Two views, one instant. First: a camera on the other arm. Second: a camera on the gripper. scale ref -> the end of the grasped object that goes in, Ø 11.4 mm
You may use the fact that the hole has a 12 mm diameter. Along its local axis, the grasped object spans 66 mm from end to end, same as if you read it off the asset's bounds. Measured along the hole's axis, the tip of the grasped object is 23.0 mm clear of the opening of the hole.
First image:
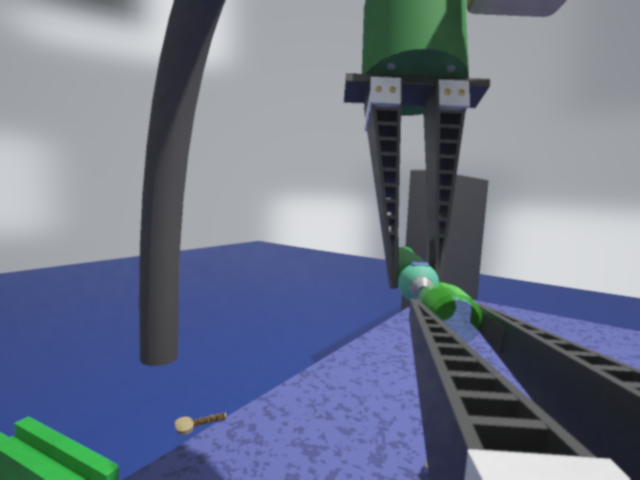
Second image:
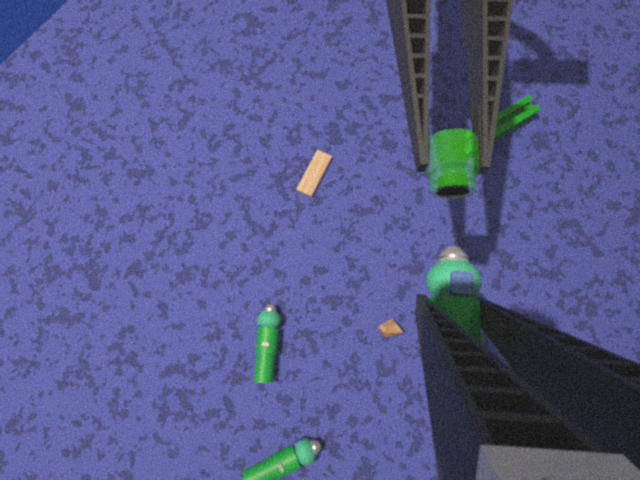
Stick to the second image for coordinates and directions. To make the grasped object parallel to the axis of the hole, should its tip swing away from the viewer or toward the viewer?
Toward

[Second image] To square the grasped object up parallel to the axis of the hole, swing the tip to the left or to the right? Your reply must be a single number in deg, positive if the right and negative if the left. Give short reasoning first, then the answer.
Tip at (453, 248)
20 mm back along its center line: (453, 298)
If it were straight, that would be at (454, 299)
The difference has a component of 0.5 px to the left
At about 2.76 px/mm, that's 0.5 / 2.76 = 0.2 mm
Its back end leans asin(0.2 / 20) = 1° that way, so its tip points to the right
Answer: -1

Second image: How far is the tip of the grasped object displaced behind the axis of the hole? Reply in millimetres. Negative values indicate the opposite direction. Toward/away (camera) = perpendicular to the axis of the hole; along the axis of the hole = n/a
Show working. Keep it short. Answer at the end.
The second image: tip at (453, 248), hole at (452, 192)
The first image: tip at (423, 291), hole at (437, 302)
Let g be the gap along the axis, d the offset away from the second image's camera, and s the offset to the right in the second image
s ≈ -0.4 mm
In the second image it looks 22.1 mm out along the axis: 0.94 g + 0.35 d = 22.1
In the first image it looks -1.3 mm across the axis (right is positive): -0.89 d - 0.45 s = -1.3
Solving: g = 22.9 mm, d = 1.7 mm
Answer: +1.7
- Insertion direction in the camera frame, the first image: [-0.03, 0.15, -0.99]
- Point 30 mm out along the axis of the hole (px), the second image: (454, 265)
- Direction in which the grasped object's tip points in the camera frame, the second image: [0.09, -0.96, 0.27]
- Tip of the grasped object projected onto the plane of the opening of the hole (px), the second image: (451, 194)
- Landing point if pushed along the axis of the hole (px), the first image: (436, 306)

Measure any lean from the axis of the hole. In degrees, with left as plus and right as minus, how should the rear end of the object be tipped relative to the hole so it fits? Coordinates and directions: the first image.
+2°

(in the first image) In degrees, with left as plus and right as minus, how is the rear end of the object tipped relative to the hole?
-2°
